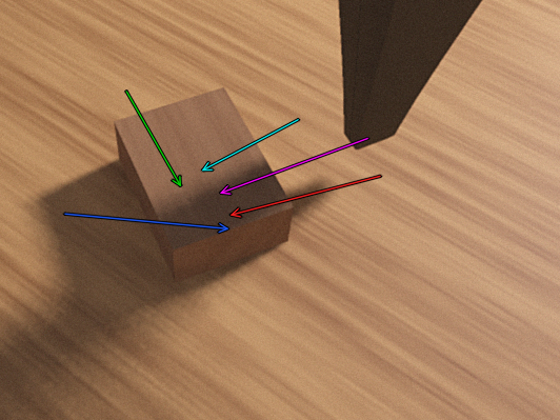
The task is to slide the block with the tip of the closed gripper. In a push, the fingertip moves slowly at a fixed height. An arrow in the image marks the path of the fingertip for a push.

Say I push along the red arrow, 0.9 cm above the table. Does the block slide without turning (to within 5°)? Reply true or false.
false
